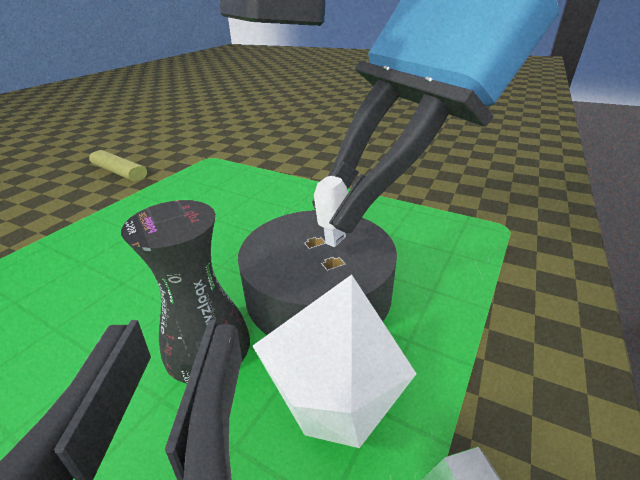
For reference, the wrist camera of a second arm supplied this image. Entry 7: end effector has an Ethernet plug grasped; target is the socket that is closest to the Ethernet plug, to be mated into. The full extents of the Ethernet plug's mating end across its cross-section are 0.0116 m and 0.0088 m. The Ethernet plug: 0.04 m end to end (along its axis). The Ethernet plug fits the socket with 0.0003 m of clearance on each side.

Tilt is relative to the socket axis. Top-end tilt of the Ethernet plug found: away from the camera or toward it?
The top end is tilted 4° toward the camera.
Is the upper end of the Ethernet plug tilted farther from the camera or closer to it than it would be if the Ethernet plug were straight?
closer
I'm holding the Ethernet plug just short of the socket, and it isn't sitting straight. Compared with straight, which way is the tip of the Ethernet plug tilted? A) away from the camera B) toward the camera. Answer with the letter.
A
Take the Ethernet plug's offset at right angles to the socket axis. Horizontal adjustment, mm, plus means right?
-1.5 mm
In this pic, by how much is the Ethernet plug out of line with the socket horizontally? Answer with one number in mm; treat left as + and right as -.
-1.5 mm
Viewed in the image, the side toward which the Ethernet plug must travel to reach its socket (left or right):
Left
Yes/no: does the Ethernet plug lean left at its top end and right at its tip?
yes
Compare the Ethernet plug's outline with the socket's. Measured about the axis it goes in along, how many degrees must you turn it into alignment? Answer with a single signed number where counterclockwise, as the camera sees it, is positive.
-24 degrees
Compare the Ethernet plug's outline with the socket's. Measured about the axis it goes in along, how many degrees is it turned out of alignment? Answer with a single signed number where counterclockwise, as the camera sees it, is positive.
+24 degrees
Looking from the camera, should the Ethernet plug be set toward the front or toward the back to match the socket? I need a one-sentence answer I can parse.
It should be set toward the front.
